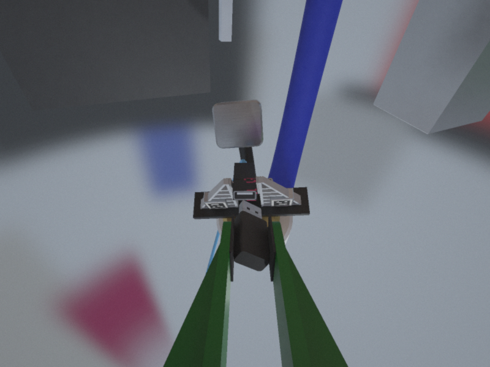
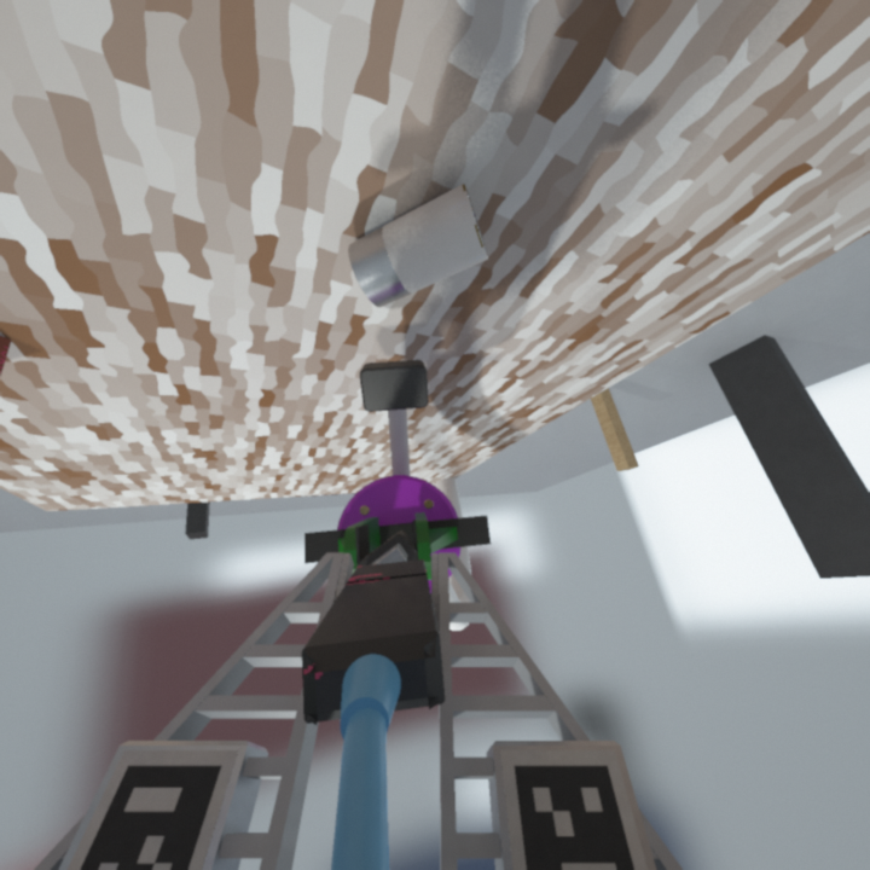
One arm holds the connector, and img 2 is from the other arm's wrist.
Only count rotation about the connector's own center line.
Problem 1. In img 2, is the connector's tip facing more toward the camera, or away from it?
toward
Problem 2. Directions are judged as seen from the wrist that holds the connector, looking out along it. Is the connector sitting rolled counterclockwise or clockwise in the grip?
clockwise
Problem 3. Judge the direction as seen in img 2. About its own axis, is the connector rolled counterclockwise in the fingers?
yes
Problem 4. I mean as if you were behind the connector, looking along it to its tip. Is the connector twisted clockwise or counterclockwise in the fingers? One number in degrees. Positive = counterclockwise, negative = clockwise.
-31
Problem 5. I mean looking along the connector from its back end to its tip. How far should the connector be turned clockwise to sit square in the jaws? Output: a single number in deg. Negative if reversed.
-31
